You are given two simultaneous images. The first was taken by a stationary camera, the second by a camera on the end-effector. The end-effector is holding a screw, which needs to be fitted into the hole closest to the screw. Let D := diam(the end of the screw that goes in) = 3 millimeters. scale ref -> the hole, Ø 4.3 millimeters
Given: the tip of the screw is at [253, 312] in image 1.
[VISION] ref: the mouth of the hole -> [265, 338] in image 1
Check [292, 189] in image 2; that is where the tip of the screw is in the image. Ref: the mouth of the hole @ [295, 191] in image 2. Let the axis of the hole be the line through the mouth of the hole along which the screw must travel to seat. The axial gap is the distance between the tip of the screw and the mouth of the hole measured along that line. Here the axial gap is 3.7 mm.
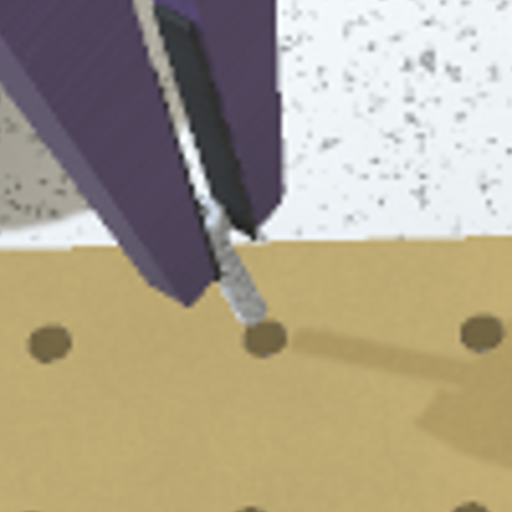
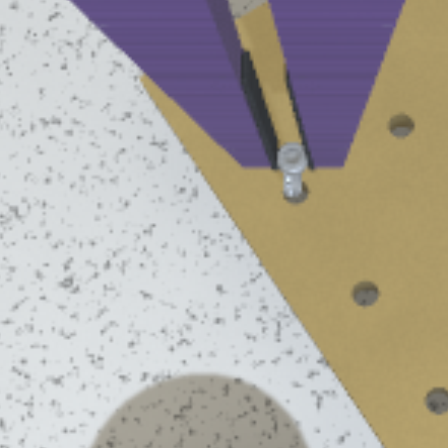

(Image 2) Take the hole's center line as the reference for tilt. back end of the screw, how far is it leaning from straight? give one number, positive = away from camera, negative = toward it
-5°
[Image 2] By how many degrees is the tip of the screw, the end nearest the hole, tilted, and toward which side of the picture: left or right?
5° to the left
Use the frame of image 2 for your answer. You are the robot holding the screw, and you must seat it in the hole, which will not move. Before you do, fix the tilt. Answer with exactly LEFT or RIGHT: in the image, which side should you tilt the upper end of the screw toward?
LEFT
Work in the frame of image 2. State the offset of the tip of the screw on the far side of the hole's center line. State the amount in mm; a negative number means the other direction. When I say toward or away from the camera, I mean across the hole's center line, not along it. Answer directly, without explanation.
-0.7
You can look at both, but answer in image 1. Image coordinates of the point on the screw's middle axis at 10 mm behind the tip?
[223, 261]
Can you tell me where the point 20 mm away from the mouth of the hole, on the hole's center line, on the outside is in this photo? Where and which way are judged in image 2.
[282, 149]
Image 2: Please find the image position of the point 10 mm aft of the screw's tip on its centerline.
[292, 172]
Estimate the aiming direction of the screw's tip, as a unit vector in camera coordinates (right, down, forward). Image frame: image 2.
[-0.11, 0.23, 0.97]
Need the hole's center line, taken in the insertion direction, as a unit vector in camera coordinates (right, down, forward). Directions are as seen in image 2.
[0.00, 0.28, 0.96]
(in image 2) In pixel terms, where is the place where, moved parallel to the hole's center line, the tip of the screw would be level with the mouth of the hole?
[294, 196]
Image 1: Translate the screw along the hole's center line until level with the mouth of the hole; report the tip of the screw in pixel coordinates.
[259, 333]
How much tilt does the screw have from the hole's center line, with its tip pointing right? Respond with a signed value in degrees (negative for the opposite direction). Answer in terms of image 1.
7
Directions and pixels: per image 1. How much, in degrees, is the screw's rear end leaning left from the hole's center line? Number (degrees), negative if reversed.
7
